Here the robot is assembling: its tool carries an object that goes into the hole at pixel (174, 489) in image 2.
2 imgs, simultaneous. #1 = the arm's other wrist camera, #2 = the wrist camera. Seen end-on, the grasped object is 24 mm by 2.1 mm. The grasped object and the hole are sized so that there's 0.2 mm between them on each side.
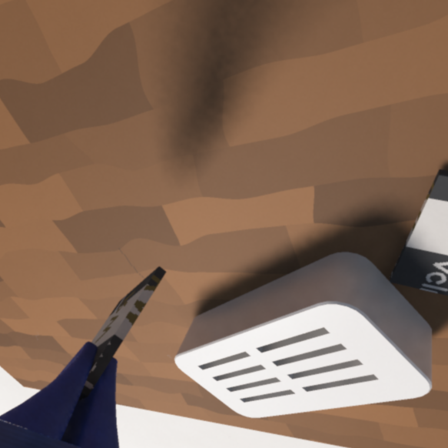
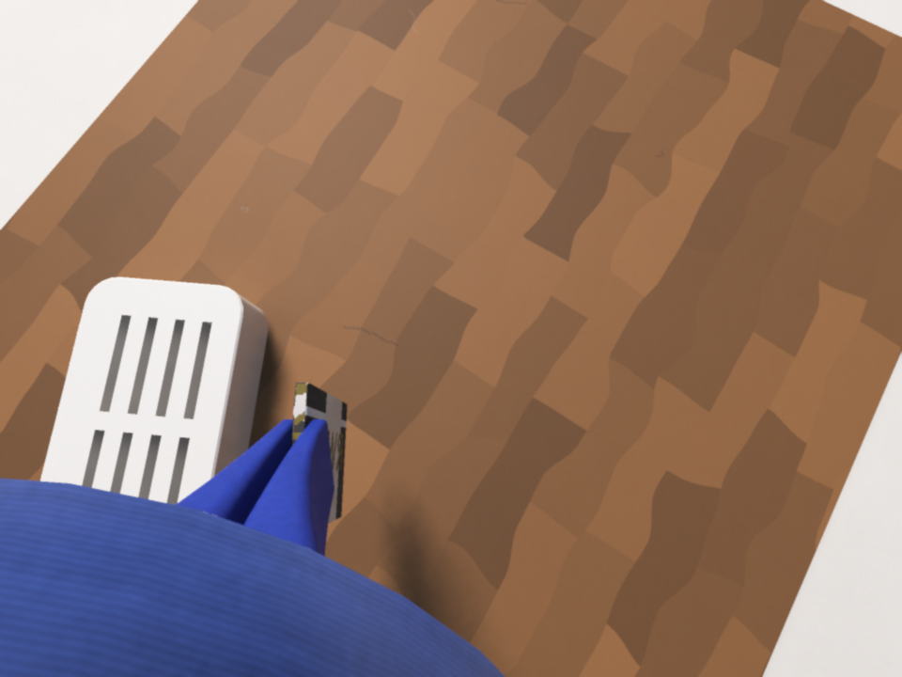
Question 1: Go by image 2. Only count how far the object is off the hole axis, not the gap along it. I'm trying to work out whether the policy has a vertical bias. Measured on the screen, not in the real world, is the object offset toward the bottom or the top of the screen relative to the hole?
Top
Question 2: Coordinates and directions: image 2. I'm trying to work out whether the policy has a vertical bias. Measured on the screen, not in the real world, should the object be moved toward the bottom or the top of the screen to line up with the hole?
Bottom
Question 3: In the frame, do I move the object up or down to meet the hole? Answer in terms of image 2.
down
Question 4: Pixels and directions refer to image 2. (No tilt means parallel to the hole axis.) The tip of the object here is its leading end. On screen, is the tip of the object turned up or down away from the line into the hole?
down
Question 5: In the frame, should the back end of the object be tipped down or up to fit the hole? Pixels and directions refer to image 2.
down
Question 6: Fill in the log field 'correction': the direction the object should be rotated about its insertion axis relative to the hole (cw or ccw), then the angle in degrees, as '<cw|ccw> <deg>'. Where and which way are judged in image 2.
cw 5
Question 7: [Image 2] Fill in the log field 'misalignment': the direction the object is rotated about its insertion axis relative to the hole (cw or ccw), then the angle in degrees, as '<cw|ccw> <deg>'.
ccw 5
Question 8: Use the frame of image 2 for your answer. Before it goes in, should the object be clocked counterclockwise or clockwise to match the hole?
clockwise
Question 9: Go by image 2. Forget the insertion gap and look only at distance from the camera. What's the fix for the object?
Move it away from the camera.
